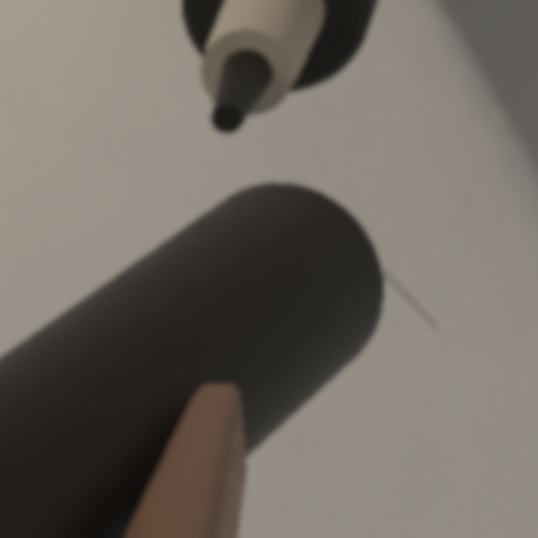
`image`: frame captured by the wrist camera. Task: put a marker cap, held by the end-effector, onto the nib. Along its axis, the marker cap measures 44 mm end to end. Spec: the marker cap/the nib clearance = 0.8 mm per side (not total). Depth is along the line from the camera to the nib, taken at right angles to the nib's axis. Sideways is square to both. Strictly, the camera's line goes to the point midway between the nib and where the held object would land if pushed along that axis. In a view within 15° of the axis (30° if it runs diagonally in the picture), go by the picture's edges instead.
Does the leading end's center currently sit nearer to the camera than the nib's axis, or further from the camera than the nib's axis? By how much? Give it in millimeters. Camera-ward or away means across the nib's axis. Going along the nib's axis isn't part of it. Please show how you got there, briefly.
Leading end at (288, 280), nib at (226, 119)
Gap along the axis ≈ 25.5 mm
Pushed straight on, it lands at (353, 89)
Its miss has a component of 70.2 px nearer to the camera
Scale that way ≈ 16.1 px/mm
Offset = 70.2 / 16.1 = 4.4 mm
Answer: Nearer, 4.4 mm
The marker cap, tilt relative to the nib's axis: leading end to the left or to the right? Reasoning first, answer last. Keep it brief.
Leading end at (288, 280)
20 mm back along its center line: (103, 428)
If it were straight, that would be at (220, 479)
The difference has a component of 127.7 px to the left
At about 23.27 px/mm, that's 127.7 / 23.27 = 5.5 mm
Its back end leans asin(5.5 / 20) = 16° that way, so its leading end points to the right
Answer: Right
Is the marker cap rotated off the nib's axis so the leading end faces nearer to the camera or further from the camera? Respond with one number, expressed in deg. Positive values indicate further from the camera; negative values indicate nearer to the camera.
0
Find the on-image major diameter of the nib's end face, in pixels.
32 px
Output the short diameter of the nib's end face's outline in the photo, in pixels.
29 px
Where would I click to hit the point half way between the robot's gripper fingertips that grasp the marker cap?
(51, 420)
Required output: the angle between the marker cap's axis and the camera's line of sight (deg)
30°
